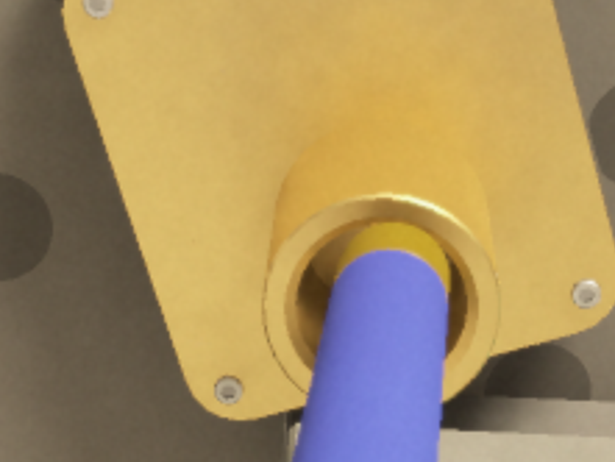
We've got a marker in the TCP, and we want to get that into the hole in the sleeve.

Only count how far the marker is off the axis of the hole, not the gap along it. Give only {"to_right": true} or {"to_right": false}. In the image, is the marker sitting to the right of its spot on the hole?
{"to_right": true}
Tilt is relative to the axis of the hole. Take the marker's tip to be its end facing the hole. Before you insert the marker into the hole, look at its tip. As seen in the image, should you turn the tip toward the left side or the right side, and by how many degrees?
The left side, 3 degrees
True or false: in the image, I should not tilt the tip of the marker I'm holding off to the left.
False
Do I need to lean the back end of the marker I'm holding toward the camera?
No.
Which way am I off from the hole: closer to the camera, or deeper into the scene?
Closer to the camera.
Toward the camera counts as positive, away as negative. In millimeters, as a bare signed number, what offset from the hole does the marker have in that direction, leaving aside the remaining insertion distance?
5.8
